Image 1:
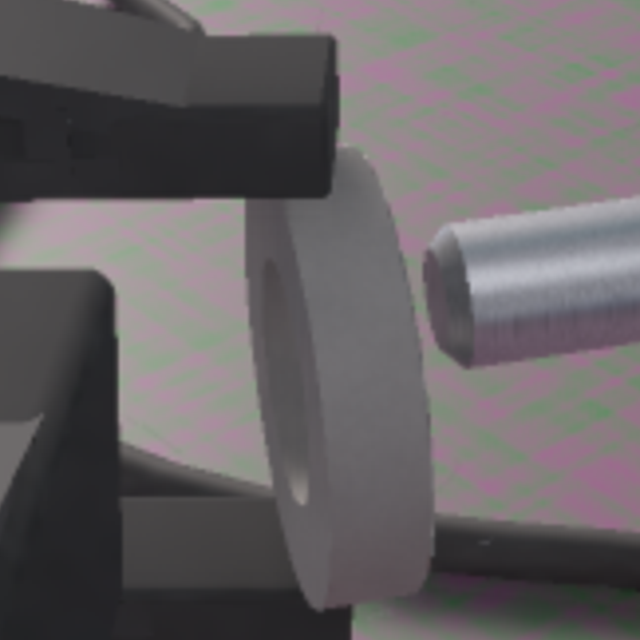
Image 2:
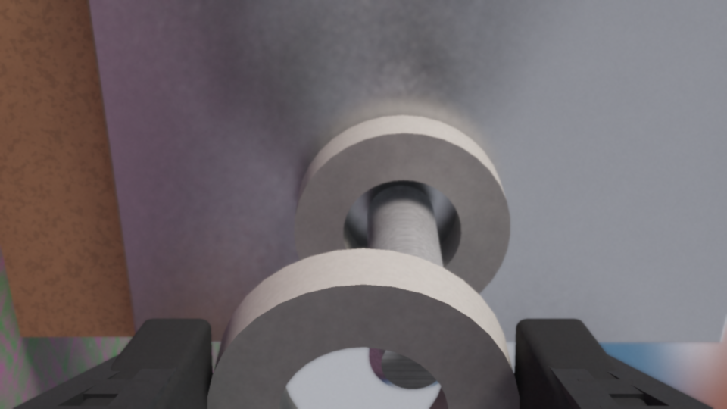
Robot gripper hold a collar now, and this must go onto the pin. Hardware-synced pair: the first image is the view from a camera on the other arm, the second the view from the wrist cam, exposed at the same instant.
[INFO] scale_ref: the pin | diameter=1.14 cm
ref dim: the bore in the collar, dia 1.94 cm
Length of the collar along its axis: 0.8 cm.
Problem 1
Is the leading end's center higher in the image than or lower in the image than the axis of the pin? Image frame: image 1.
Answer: lower
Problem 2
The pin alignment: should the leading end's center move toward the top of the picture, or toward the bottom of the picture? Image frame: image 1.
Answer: up
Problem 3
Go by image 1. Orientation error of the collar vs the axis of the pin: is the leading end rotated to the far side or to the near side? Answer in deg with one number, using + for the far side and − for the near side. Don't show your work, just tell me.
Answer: 0
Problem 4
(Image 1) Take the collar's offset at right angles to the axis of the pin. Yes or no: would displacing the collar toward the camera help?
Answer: Yes
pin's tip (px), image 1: x=435, y=299
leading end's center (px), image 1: x=382, y=366
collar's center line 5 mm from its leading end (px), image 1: x=320, y=375
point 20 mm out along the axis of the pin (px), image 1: x=185, y=336
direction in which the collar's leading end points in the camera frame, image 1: [0.97, -0.11, 0.21]
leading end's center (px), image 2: x=363, y=374
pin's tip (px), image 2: x=413, y=363
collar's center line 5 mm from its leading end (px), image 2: x=363, y=400
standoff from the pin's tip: 4.2 mm
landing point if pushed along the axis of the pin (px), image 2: x=363, y=353
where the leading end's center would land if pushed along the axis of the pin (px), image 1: x=432, y=358
